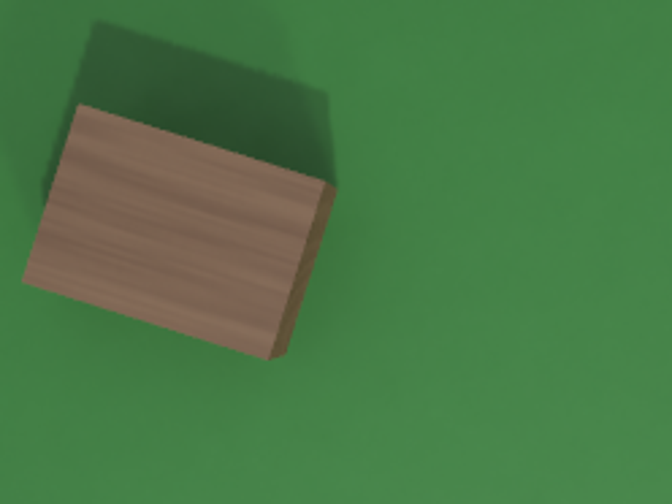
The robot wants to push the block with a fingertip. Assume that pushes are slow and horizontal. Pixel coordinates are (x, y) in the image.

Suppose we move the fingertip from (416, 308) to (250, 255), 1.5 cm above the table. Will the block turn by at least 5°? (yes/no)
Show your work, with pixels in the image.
In the image, it goes mostly left.
The center of mass is at (185, 234). Projected to the push's height, it's at (180, 233).
The push's line passes through the center of mass.
Pushing left, through the center of mass, slides it with almost no turn.
Answer: no
